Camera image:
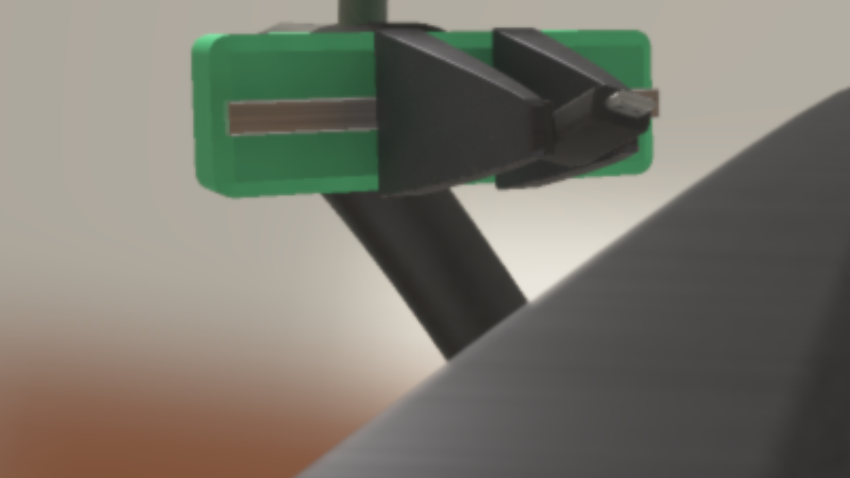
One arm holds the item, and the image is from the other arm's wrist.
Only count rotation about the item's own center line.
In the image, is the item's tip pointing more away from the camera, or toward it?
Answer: Toward

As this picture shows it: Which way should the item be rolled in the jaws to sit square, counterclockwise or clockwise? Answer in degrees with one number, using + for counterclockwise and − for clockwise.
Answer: 17
